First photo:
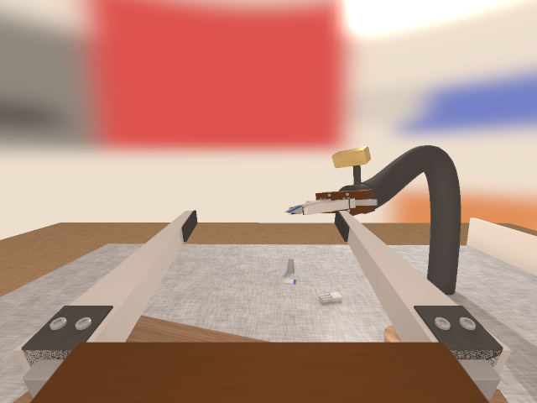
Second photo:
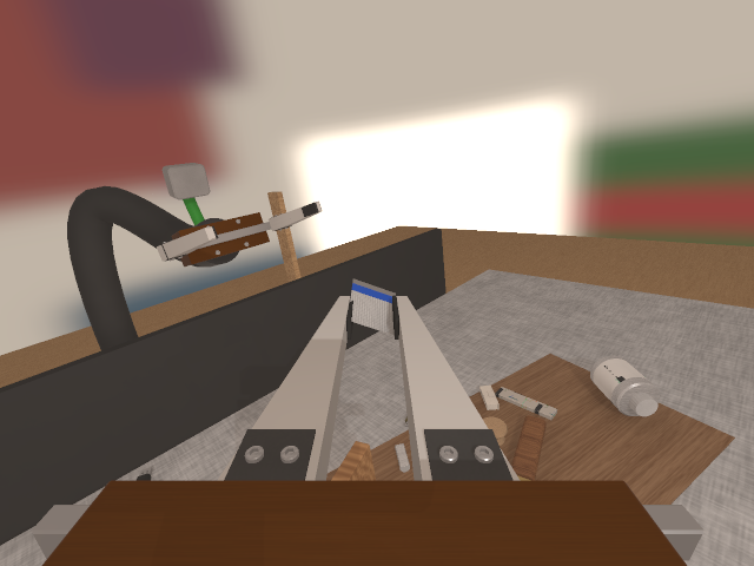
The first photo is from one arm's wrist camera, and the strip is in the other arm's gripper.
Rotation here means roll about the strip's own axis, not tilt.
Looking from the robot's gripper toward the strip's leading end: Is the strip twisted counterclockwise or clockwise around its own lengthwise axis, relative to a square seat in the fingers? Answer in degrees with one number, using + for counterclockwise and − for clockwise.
-23
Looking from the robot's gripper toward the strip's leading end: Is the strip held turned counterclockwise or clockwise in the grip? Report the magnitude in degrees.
23 degrees clockwise
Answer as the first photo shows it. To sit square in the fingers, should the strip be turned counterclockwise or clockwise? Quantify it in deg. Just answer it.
23 degrees clockwise
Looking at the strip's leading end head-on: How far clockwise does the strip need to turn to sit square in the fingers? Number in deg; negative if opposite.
23
